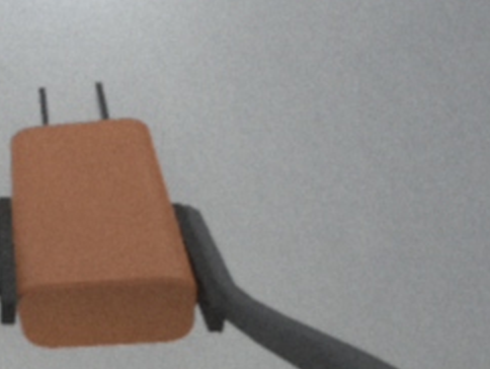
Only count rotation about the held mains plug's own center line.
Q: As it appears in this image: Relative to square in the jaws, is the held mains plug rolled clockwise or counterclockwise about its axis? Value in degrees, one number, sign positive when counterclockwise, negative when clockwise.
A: 10
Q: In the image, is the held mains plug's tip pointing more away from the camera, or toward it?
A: Away
